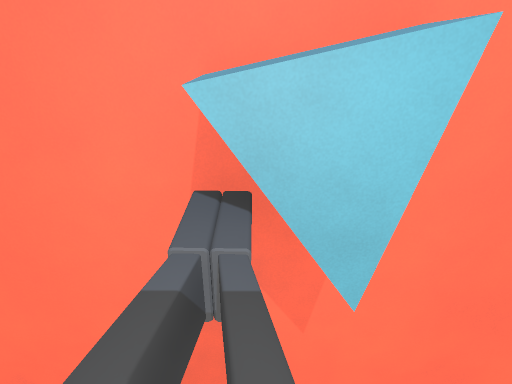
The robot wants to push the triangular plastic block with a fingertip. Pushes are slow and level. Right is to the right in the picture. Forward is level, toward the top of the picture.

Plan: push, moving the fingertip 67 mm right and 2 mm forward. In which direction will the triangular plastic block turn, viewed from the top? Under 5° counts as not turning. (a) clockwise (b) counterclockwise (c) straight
b

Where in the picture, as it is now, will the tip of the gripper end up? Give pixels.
[411, 215]

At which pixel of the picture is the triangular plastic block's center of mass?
[329, 147]

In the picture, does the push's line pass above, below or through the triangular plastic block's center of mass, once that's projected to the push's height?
Below it

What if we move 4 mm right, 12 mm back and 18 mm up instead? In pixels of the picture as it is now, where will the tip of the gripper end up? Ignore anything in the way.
[231, 285]
